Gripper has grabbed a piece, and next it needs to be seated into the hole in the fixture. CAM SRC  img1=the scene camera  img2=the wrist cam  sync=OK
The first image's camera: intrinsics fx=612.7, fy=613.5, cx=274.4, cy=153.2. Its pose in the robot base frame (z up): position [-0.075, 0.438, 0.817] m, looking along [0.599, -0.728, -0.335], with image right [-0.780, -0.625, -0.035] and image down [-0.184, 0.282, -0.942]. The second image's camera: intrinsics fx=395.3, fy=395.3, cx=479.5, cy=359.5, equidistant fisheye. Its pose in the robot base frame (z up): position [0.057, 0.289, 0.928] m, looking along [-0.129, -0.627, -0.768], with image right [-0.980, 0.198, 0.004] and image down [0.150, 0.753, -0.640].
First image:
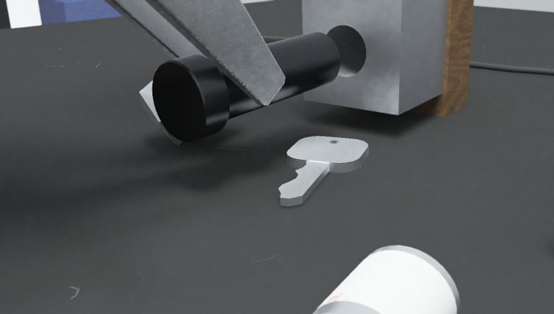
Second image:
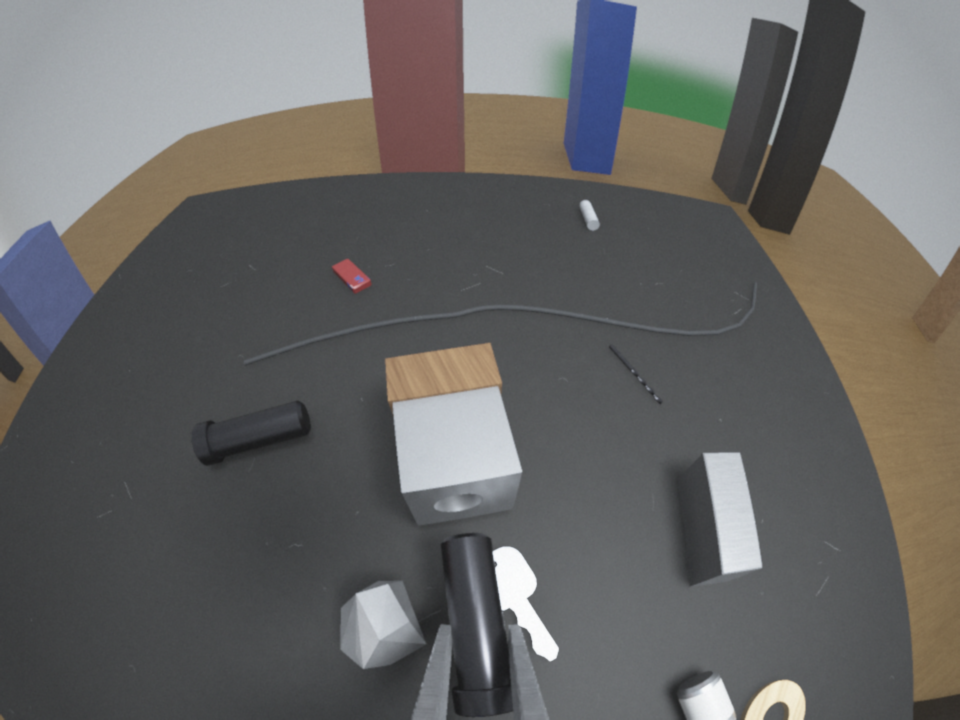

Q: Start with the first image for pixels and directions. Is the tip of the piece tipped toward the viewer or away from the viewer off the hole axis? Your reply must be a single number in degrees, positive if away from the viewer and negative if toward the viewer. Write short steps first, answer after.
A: If it were straight, the piece would be seen about 36° from end-on
It's seen about 40° from end-on
Its rear end leans 40 - 36 = 4° away from the viewer, so its tip points toward the viewer
So: -4
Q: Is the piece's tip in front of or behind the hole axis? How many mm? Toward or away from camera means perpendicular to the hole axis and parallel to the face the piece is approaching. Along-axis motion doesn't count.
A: 0.0 mm
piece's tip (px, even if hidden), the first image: [322, 57]
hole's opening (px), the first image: [343, 51]
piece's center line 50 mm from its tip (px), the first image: [224, 87]
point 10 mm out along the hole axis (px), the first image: [329, 55]
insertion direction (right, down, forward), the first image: [0.63, -0.28, 0.73]
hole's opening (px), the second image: [458, 503]
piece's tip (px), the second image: [465, 537]
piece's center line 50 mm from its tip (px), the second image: [482, 662]
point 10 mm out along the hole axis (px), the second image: [463, 526]
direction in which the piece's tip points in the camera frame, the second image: [-0.13, -0.78, 0.61]
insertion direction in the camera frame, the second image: [-0.20, -0.75, 0.63]
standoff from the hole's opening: 14.9 mm
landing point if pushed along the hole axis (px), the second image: [458, 503]
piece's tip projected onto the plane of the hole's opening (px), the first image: [343, 51]
